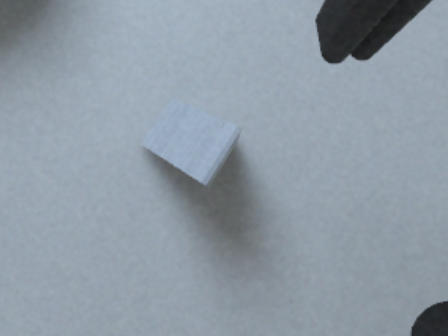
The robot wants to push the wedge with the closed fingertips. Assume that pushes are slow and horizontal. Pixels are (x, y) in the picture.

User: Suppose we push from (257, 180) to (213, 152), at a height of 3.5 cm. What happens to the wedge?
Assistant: It slides along with almost no turn.

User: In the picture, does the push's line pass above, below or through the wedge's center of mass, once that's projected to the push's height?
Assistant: Through it

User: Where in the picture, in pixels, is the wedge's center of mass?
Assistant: (198, 145)
